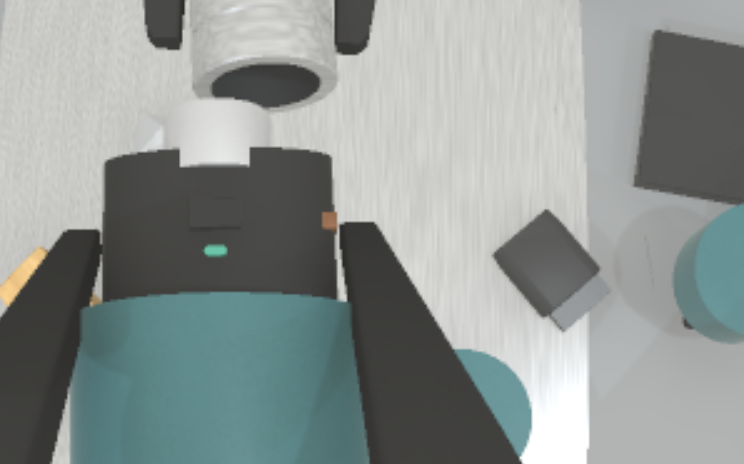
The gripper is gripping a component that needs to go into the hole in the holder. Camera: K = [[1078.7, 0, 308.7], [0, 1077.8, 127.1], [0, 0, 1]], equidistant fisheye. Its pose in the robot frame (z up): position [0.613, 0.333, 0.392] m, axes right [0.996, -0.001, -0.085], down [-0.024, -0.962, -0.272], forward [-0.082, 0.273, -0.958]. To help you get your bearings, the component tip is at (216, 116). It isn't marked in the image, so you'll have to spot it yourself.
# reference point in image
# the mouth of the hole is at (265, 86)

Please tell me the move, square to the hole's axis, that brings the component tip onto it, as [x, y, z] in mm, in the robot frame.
[7.4, 0.0, -6.6]

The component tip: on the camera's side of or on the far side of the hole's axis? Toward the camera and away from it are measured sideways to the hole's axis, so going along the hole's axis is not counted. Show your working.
Tip at (216, 116), hole at (265, 86)
Gap along the axis ≈ 7.2 mm
Pushed straight in, it lands at (214, 75)
Its miss has a component of 14.2 px towards the camera
Scale that way ≈ 2.5 px/mm
Offset = 14.2 / 2.5 = 5.7 mm
Answer: camera's side

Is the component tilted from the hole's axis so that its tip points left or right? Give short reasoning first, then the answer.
Tip at (216, 116)
50 mm back along its center line: (222, 436)
If it were straight, that would be at (235, 434)
The difference has a component of 13.6 px left
At about 6.84 px/mm, that's 13.6 / 6.84 = 2.0 mm
Its tail end leans asin(2.0 / 50) = 2° that way, so its tip points right
Answer: right

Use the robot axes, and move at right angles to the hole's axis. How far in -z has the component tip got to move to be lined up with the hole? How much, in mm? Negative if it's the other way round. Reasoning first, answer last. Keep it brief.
Move right ≈ 8.2 mm, along [0.99, 0.07, -0.13]
Move away from the camera ≈ 5.7 mm, along [-0.12, -0.10, -0.99]
z: 8.2 × -0.13 + 5.7 × -0.99 = -6.7 mm
Answer: 6.7

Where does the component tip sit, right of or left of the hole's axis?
left

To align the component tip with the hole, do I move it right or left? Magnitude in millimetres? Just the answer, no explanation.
8.2 mm right

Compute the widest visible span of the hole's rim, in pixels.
110

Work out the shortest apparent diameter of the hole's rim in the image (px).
45

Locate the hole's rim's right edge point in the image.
(320, 83)

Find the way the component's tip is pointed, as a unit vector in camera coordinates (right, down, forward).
[-0.04, -0.94, 0.34]
